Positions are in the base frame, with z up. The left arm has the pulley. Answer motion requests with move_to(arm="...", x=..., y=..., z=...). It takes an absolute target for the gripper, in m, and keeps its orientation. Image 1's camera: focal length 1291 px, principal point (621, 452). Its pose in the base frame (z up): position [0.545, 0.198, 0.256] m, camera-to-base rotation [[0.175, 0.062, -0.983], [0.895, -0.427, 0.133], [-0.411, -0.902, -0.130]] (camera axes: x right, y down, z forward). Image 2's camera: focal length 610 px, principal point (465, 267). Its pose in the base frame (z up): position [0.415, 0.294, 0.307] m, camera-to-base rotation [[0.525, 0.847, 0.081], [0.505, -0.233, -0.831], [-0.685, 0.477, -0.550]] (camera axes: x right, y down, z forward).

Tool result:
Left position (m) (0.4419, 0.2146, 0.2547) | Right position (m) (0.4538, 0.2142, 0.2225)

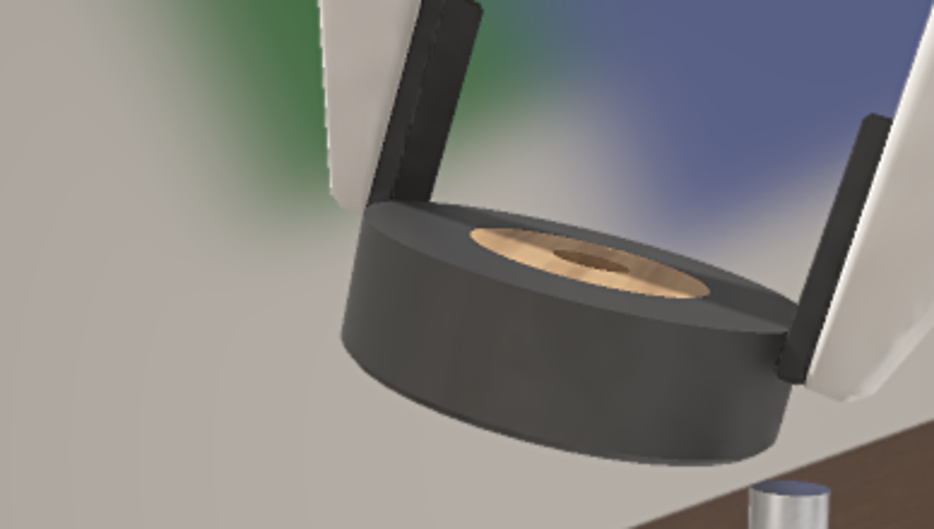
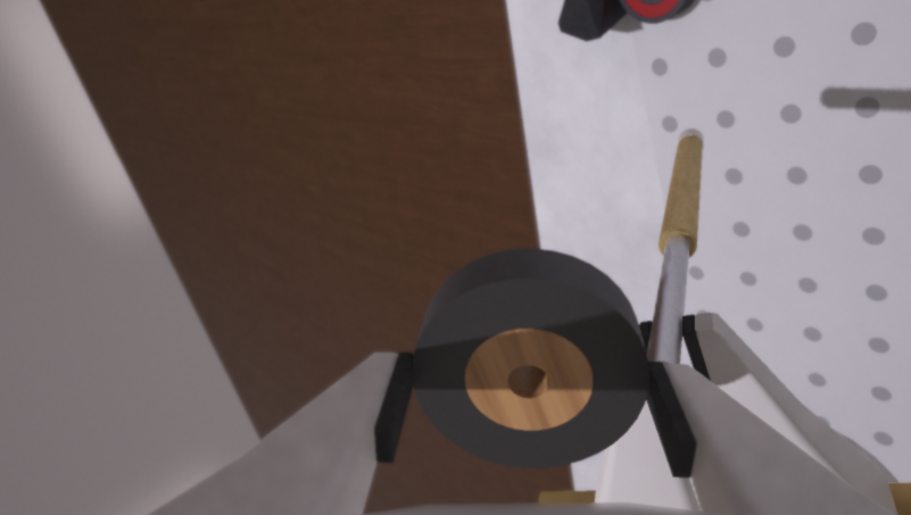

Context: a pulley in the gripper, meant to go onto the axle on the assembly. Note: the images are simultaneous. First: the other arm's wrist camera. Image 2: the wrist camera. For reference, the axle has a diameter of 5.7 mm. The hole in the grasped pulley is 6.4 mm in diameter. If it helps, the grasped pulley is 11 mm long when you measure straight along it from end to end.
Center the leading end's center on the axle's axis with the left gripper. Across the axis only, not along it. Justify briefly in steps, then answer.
Now at (0.4419, 0.2146, 0.2547)
Move by (0.0169, 0.0124, -0.0079)
x: 0.4419 + 0.0169 = 0.4588
y: 0.2146 + 0.0124 = 0.2270
z: 0.2547 - 0.0079 = 0.2468
Answer: move_to(arm="left", x=0.4588, y=0.2270, z=0.2468)

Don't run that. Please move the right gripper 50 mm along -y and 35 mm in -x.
move_to(arm="right", x=0.4188, y=0.1642, z=0.2225)
